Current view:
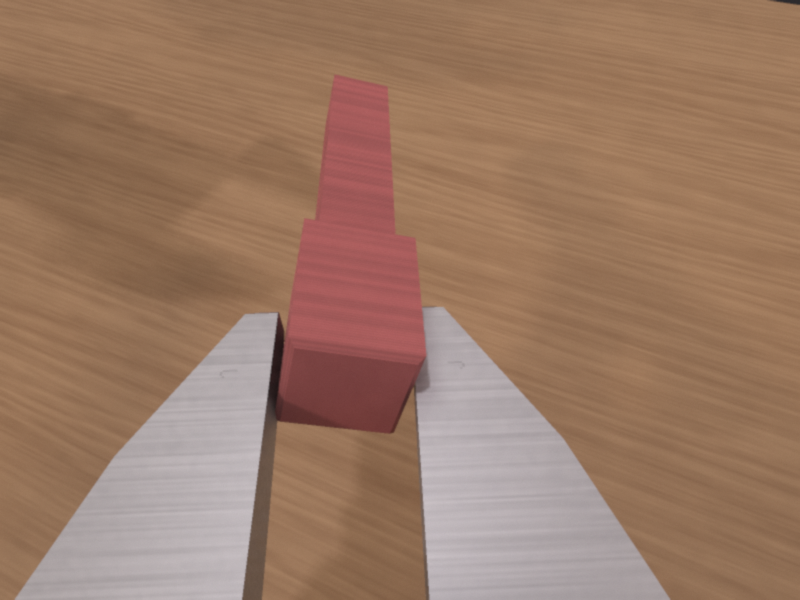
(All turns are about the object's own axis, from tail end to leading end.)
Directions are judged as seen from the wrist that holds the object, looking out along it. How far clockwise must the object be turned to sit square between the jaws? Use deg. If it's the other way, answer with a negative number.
-15
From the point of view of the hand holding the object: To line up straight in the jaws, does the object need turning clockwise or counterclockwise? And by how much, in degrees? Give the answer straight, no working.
counterclockwise, 15 degrees
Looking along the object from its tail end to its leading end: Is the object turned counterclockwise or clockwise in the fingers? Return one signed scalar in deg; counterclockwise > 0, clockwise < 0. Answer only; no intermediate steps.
-15
